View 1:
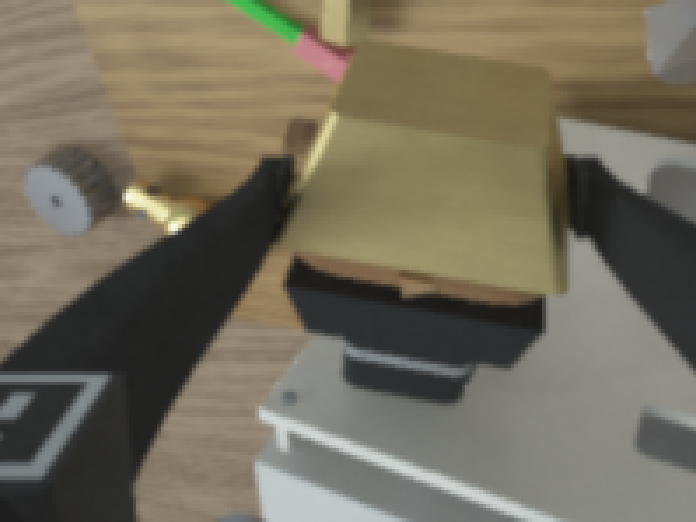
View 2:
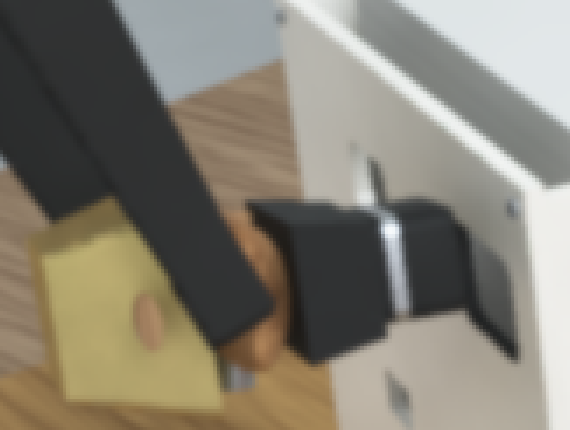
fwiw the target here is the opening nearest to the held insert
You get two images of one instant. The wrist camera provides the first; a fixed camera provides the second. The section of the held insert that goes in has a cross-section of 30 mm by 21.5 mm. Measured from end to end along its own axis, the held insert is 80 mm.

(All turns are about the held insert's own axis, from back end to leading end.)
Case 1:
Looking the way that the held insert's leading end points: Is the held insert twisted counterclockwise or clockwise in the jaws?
Clockwise
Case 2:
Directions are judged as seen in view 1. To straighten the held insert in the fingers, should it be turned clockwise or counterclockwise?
Counterclockwise
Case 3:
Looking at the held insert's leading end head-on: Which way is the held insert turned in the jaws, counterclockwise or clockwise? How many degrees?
9 degrees counterclockwise
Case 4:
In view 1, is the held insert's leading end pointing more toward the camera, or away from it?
Away
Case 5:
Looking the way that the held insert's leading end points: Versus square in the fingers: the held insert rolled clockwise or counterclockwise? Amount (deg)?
9 degrees clockwise
